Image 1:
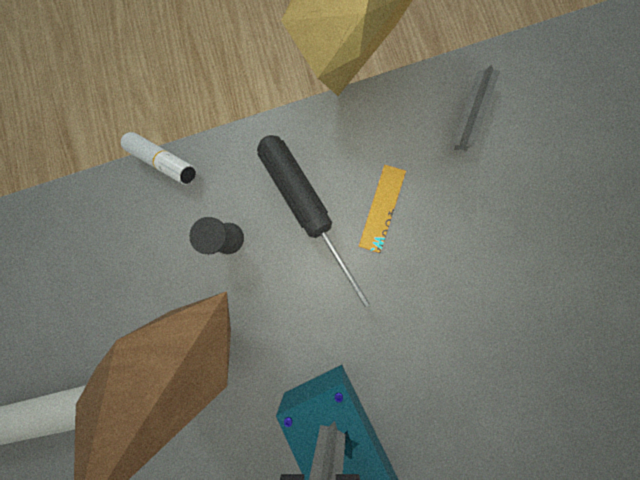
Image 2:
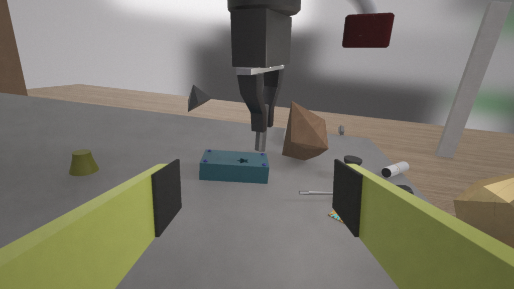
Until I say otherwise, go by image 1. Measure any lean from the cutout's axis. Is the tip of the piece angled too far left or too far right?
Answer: Too far right
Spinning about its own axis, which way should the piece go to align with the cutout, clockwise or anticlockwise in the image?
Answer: It should go anticlockwise.
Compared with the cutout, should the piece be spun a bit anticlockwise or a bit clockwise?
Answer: anticlockwise
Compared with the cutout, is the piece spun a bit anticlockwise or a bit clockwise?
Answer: clockwise
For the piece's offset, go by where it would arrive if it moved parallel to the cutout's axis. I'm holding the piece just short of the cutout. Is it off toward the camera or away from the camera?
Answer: It's off toward the camera.
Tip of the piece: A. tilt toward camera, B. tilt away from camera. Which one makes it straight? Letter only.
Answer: B
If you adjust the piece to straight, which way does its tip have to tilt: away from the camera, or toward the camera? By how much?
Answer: Away from the camera, 3 degrees
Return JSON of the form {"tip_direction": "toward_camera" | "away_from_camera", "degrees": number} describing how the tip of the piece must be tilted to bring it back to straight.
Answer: {"tip_direction": "away_from_camera", "degrees": 3}
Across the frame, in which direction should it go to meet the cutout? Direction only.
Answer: right
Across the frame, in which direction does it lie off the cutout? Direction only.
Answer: left
